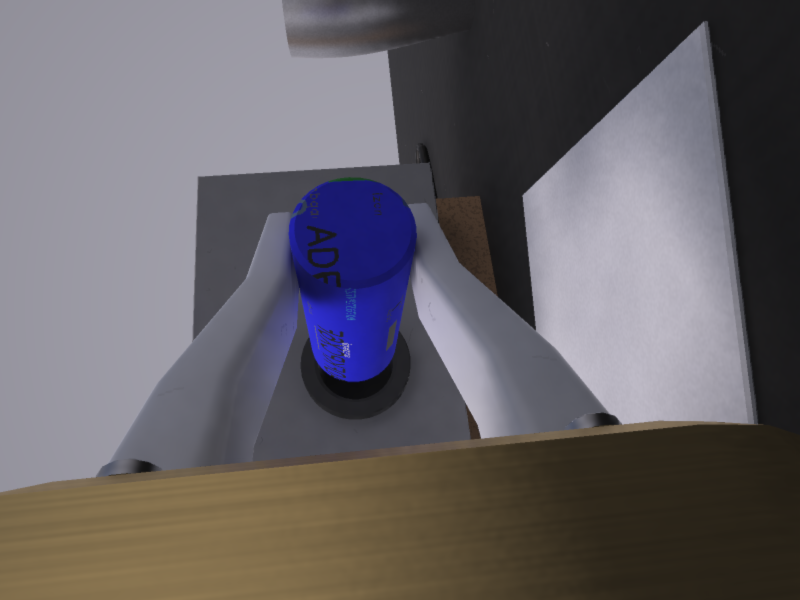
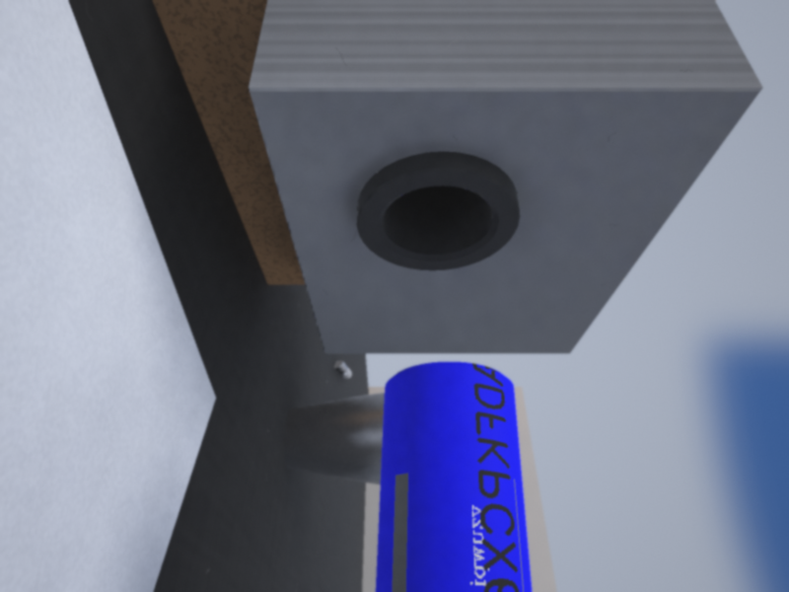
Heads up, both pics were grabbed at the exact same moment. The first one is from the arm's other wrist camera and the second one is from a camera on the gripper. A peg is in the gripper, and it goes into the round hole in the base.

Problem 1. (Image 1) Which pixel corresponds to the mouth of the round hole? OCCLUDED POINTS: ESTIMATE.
[355, 361]
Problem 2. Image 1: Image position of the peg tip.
[354, 342]
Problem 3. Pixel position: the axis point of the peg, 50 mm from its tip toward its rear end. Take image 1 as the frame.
[353, 231]
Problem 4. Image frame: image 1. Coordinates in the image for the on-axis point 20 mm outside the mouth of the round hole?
[353, 338]
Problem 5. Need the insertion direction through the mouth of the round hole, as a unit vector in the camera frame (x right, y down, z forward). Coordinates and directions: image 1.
[-0.05, 0.38, 0.92]
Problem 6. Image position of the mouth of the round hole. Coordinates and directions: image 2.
[437, 227]
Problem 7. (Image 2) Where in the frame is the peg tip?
[448, 384]
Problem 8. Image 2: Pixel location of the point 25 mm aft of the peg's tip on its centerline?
[452, 575]
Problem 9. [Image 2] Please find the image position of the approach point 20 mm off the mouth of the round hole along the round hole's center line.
[442, 319]
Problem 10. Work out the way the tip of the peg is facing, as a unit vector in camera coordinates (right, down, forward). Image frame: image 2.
[0.03, -0.86, 0.51]
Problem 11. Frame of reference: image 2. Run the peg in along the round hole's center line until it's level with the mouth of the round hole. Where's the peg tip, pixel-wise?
[438, 207]
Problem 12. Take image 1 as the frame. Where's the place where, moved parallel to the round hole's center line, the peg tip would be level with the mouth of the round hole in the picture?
[358, 381]
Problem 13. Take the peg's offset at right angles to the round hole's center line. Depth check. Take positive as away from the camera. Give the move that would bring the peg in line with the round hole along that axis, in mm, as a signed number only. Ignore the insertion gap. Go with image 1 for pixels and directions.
+6.0
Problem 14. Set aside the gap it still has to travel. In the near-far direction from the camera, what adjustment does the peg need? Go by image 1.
Move it farther from the camera.
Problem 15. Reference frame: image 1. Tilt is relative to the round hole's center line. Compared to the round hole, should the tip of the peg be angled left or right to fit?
Right.
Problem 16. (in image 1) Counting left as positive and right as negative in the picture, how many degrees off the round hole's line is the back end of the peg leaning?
-1.9°
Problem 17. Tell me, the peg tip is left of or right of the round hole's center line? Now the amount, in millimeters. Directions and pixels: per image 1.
right, 0.1 mm
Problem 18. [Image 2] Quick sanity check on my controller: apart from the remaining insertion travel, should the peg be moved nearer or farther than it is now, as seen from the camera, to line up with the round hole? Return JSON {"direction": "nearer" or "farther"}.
{"direction": "farther"}
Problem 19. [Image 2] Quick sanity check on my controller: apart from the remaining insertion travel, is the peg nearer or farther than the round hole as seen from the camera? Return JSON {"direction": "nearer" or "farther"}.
{"direction": "nearer"}
